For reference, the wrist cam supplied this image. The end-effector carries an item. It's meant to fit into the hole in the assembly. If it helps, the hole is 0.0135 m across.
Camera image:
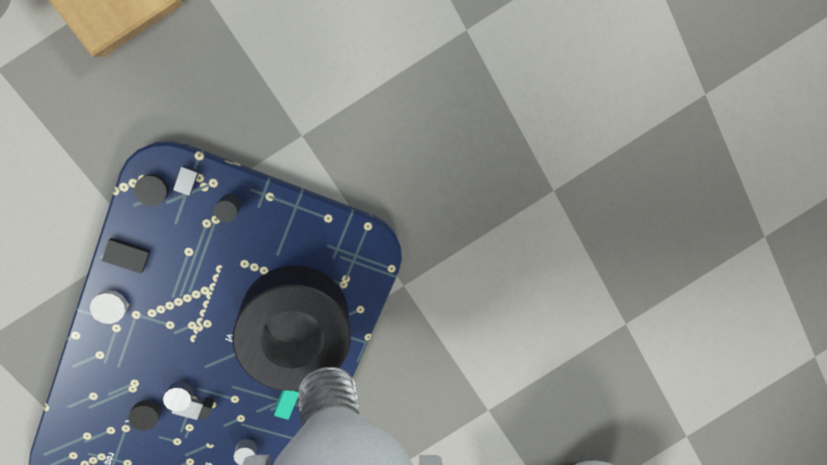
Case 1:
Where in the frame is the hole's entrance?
(292,340)
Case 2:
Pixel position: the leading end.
(326,386)
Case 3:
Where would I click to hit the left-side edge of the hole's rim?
(260,339)
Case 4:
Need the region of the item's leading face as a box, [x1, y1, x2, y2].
[298, 366, 353, 406]
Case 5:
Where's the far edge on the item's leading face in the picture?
(324,406)
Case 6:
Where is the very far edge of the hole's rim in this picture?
(291,368)
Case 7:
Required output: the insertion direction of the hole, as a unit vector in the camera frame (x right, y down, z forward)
[-0.15, -0.27, 0.95]
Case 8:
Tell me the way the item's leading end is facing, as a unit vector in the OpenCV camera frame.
[-0.23, -0.49, 0.84]
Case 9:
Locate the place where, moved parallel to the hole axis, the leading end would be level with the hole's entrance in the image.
(326,374)
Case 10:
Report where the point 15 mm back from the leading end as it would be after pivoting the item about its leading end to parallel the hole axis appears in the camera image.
(326,428)
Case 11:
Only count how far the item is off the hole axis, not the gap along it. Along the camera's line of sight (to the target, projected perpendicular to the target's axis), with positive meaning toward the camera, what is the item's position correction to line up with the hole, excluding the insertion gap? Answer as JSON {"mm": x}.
{"mm": 8}
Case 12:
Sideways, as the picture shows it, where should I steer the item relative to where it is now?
Further left
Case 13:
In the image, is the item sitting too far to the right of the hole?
Yes
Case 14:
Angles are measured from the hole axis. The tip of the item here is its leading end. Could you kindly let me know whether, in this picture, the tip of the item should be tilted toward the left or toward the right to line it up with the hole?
The tip should be tilted toward the right.
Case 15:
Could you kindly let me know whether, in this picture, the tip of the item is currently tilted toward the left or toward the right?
The tip is tilted toward the left.
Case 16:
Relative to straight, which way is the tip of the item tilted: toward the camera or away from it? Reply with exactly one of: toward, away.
toward
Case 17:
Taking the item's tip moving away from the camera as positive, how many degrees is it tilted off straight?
-14°
